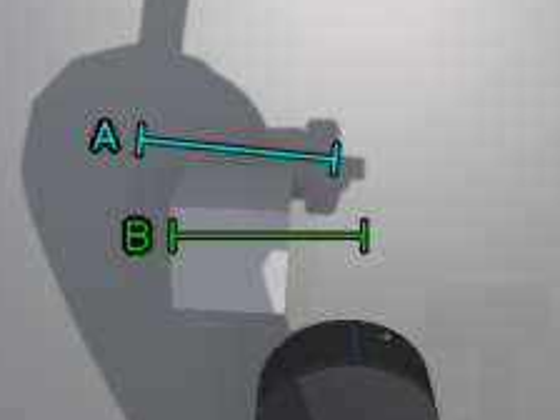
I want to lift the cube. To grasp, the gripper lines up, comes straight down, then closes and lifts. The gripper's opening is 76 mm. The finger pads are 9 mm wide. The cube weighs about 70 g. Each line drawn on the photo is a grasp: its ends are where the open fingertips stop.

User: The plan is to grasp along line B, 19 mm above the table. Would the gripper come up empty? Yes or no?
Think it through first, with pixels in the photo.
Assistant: Open fingertips: (172, 235) and (364, 235)
Way in: clear.
The fingers overlap it by 24 mm from their tips.
Width at the pads: 42 mm
Once gripped, the pads press on it head-on.
Weight: about 70 g
Center of mass: (233, 235), 1 mm horizontally from the middle of where it's gripped
The pads can hold that.
Answer: No
